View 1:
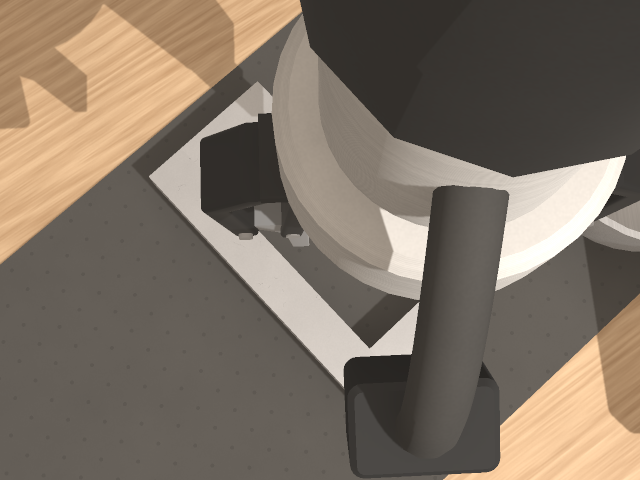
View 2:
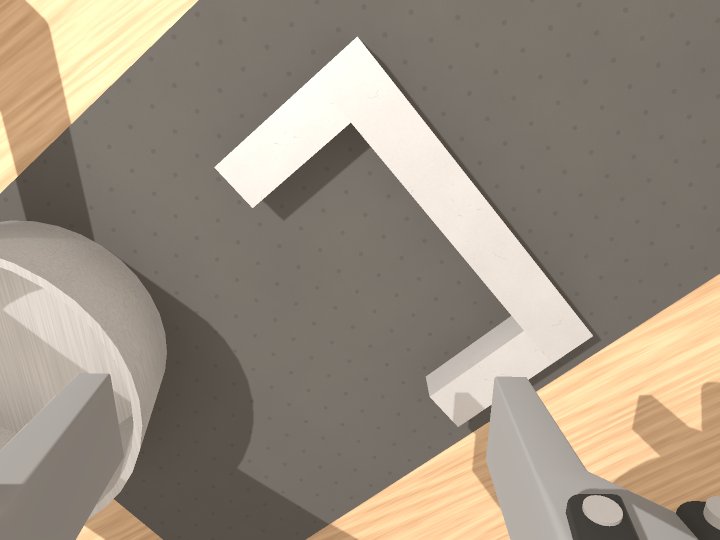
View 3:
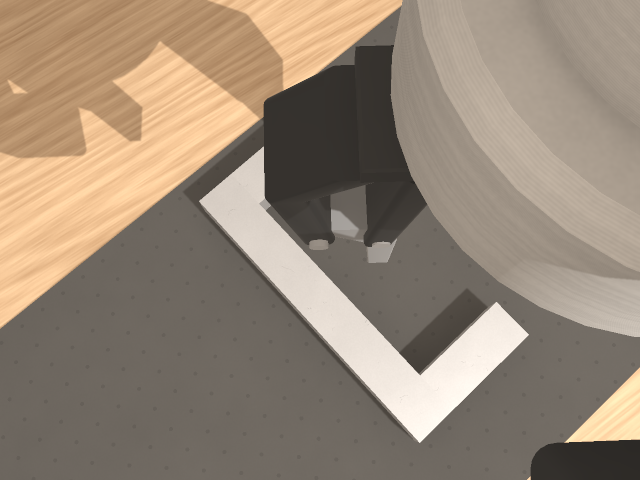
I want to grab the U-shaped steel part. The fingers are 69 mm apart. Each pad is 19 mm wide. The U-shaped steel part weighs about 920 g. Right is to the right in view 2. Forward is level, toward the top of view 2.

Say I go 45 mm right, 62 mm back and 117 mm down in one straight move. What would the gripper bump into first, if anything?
Nothing
